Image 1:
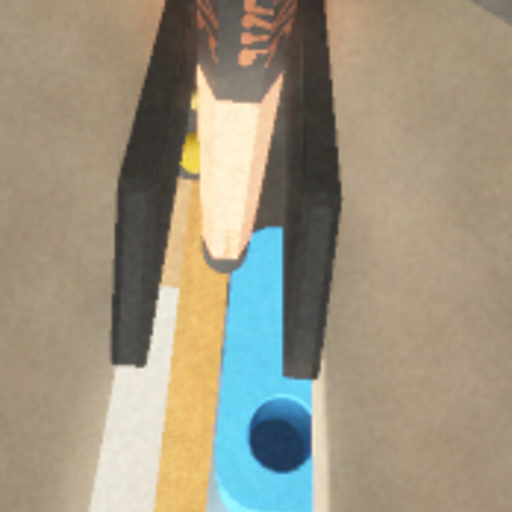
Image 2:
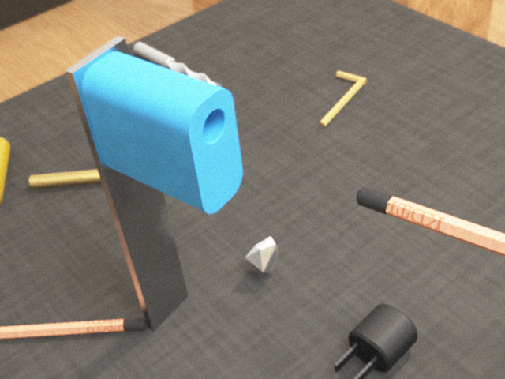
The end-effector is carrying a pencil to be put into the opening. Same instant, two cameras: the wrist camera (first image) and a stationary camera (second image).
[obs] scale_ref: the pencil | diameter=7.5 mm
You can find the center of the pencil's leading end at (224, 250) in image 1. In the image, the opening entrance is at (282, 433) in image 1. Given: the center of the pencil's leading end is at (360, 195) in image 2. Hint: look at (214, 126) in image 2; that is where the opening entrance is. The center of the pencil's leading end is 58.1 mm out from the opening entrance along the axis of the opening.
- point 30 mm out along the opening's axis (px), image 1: (290, 415)
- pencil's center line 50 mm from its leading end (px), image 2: (485, 238)
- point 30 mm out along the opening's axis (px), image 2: (276, 150)
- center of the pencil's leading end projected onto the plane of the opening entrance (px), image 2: (240, 148)
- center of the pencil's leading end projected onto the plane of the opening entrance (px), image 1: (224, 321)
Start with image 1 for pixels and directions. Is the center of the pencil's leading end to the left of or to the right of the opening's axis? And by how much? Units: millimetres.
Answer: left, 12.1 mm
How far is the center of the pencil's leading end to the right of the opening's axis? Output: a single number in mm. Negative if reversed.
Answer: -12.1
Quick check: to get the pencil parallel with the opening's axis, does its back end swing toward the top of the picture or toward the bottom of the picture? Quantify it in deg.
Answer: up, 5°
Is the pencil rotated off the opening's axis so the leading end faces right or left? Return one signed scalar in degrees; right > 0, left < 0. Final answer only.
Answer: -1
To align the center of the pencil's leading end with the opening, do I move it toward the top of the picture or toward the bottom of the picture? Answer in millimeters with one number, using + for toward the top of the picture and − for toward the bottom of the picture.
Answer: -21.6
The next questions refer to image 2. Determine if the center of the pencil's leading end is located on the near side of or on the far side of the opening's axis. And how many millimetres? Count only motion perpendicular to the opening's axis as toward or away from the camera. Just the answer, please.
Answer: far side, 24.4 mm
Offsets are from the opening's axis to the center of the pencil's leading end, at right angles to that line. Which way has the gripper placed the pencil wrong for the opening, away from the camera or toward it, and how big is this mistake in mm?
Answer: Away from the camera, 24.4 mm.
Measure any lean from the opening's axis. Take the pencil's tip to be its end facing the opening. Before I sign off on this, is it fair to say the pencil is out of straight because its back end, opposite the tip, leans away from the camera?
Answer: No
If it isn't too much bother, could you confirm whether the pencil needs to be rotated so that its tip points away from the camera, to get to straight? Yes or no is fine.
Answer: No
